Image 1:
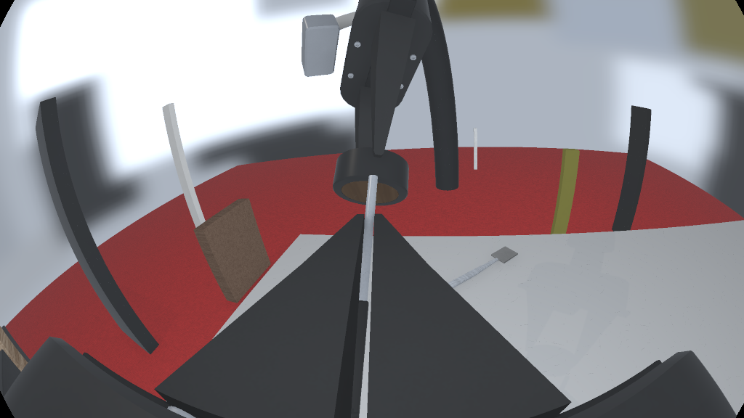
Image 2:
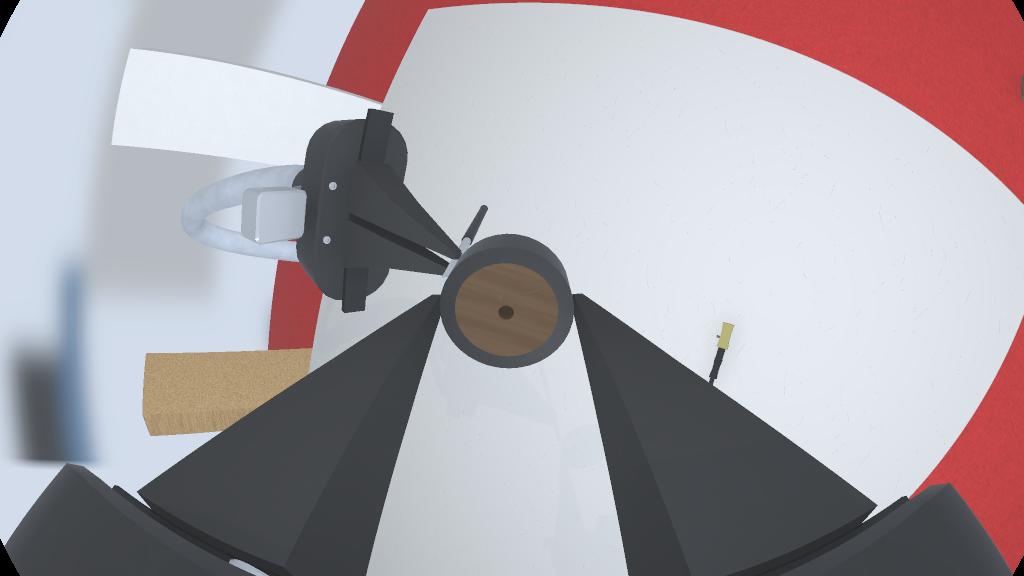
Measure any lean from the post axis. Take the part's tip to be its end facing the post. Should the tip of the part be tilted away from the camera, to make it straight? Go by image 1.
No

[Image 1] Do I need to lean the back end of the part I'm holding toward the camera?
No.

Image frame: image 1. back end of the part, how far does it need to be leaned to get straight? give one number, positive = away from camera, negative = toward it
+2°

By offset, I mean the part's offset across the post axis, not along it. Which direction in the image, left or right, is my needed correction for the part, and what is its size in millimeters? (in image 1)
Right, 1.0 mm

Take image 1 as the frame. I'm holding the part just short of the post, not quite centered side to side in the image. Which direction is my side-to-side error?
Leftward.

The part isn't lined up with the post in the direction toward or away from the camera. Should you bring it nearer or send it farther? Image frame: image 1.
Nearer
